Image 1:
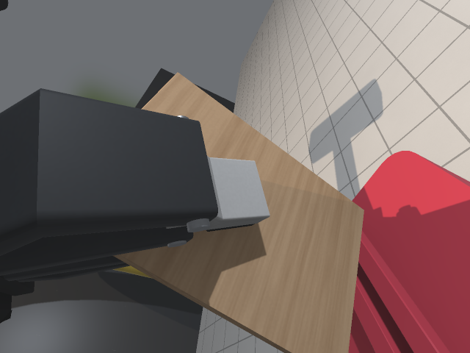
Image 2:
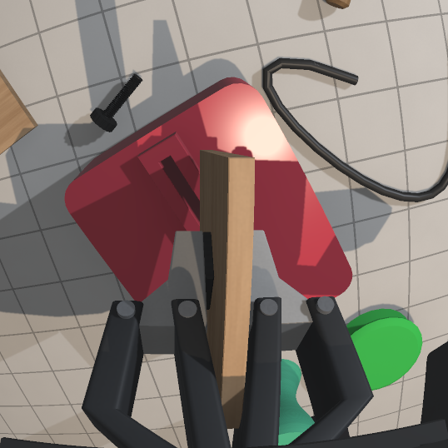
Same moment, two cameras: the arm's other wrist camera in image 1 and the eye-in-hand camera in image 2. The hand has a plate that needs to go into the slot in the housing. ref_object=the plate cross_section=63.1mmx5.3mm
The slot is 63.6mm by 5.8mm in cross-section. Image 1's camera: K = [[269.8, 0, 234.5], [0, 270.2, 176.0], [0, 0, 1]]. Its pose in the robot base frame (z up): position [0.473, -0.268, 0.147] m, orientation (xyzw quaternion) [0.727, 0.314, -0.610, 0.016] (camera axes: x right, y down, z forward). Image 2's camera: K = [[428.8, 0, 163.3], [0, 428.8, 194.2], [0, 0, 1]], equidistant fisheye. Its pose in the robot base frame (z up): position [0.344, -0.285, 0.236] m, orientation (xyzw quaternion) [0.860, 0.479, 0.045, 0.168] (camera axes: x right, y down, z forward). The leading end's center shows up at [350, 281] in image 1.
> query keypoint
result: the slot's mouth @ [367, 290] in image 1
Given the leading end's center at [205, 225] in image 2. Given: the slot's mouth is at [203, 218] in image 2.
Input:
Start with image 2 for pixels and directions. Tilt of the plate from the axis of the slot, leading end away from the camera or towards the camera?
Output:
Away
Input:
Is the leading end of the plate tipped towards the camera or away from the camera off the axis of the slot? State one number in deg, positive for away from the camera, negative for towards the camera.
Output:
+12.5
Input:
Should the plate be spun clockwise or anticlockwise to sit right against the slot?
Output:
anticlockwise
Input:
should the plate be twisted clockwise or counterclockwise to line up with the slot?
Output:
counterclockwise
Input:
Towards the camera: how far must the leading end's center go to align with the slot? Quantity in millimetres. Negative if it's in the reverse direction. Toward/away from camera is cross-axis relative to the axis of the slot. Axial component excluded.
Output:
-0.9
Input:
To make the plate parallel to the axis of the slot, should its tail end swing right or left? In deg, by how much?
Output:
Left, 3.8°
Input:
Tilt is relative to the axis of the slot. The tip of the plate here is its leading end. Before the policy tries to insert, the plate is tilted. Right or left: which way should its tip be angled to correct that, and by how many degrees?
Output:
Right, 3.8 degrees
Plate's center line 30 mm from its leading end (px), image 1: [287, 238]
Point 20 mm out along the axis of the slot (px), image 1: [324, 276]
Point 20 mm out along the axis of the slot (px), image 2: [203, 238]
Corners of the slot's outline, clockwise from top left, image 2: [158, 162], [170, 155], [242, 269], [232, 275]
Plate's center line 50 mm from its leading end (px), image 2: [217, 255]
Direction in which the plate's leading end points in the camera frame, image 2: [0.02, -0.12, 0.99]
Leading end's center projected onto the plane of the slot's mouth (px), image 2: [205, 217]
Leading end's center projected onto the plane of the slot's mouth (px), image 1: [369, 287]
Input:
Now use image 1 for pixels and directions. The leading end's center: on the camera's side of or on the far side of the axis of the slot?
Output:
Camera's side
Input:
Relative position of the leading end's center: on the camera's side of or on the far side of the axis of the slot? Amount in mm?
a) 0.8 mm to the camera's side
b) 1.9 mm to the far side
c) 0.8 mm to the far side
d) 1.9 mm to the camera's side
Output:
a
